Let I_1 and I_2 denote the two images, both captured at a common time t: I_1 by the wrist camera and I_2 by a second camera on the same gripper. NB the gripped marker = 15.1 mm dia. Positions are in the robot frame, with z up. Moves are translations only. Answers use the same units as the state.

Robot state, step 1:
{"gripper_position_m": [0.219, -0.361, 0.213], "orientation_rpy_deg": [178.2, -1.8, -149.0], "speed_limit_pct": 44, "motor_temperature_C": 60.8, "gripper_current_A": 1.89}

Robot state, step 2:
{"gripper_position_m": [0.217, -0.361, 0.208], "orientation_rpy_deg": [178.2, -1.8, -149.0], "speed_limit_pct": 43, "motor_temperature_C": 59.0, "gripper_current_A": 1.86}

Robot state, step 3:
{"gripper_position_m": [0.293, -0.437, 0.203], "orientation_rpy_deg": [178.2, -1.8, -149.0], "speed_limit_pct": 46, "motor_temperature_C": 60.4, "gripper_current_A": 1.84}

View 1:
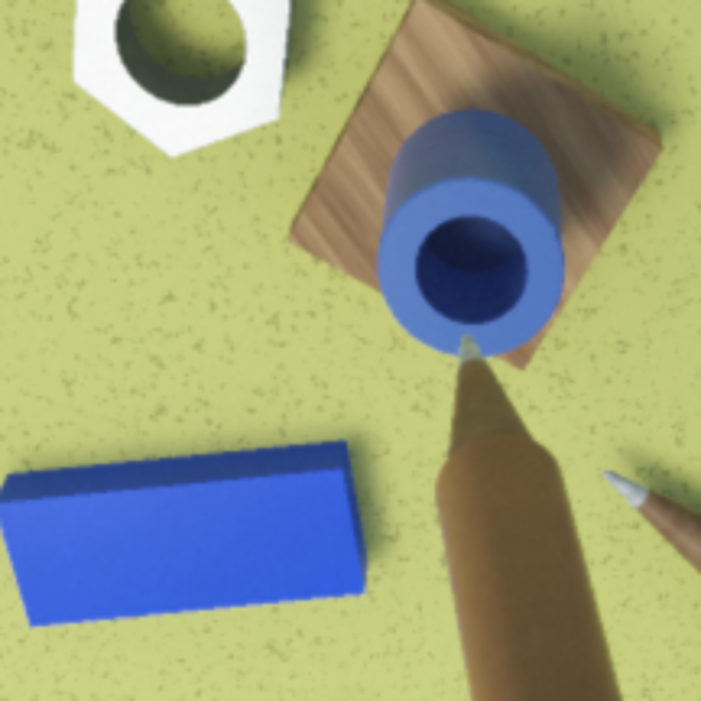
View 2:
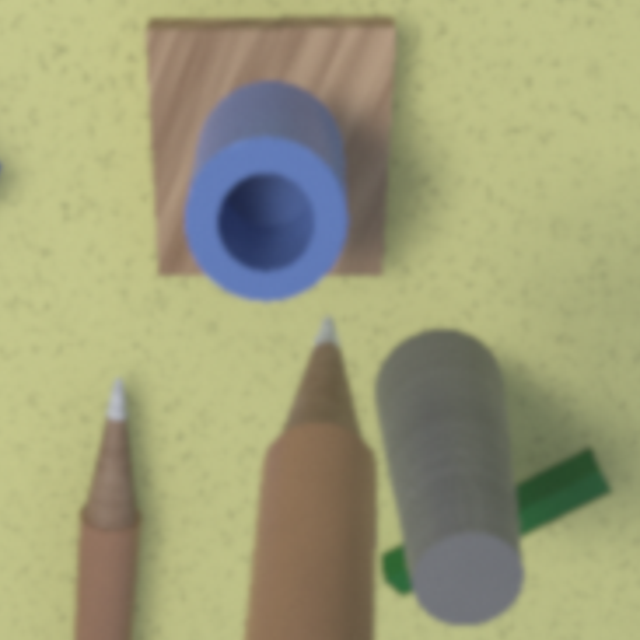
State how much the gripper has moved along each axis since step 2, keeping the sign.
[0.076, -0.076, -0.005]
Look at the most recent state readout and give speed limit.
46%
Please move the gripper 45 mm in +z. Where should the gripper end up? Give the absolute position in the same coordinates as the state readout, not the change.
[0.293, -0.437, 0.248]
